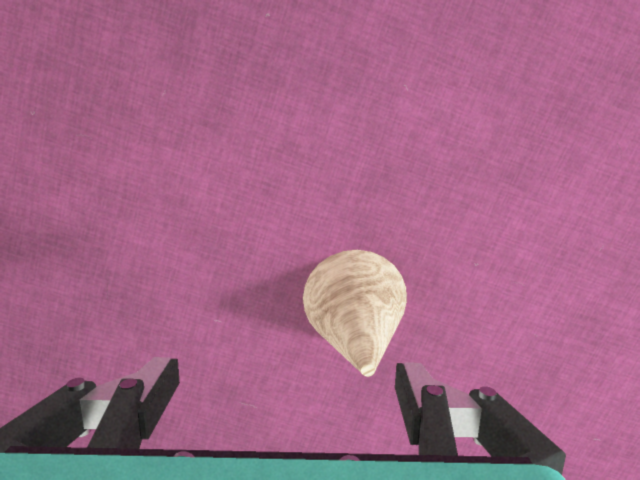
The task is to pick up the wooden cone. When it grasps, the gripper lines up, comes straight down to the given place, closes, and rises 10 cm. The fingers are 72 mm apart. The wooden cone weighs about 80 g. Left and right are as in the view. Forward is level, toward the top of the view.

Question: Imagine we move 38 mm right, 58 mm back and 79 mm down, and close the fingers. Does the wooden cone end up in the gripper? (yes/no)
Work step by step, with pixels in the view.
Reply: Open fingertips: [305, 383] and [436, 385]
Their height above the table: 71 mm
Way in: clear.
Between the pads: nothing. They close 5 mm to the side of it.
Answer: no

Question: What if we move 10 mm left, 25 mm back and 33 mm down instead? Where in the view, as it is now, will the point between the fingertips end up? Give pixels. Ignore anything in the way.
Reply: [271, 380]

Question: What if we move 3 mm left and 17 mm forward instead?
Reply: [276, 327]
